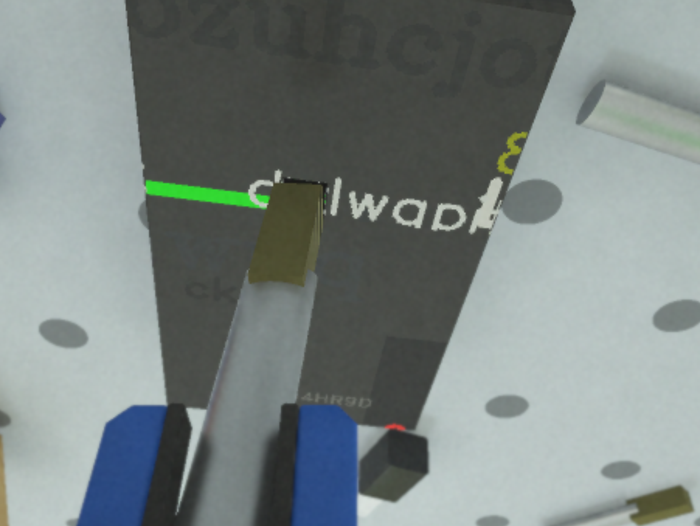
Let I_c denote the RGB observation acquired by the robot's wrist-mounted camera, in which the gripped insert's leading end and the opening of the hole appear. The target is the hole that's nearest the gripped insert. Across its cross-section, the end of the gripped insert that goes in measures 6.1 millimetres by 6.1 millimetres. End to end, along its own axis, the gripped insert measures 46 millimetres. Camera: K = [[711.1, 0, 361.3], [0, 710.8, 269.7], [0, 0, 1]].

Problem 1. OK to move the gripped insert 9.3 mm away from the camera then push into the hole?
Not yet. Swing the gripped insert's rear end 3° right and 3° away from the camera, pivoting on its tip. Twist it 8° clockwise, as seen from its rear end. Then make that move, and push it straight in.
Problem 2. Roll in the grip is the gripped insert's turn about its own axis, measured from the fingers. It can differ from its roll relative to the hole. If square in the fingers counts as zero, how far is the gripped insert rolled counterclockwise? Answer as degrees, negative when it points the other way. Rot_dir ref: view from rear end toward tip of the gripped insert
0
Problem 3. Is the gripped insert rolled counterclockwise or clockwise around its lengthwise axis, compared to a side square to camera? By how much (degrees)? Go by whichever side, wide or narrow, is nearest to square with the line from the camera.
Counterclockwise, 14°
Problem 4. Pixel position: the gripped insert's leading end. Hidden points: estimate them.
x=299, y=201
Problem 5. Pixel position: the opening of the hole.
x=302, y=198
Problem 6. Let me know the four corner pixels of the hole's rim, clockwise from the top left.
x=281, y=178, x=327, y=184, x=322, y=217, x=278, y=212
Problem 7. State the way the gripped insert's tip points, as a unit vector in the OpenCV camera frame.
[0.08, -0.68, 0.73]
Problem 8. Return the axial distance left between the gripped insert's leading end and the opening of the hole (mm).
11.3 mm
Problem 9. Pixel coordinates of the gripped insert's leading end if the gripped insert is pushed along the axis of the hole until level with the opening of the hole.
x=306, y=148
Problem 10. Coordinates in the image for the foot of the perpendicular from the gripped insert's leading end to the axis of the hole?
x=295, y=252
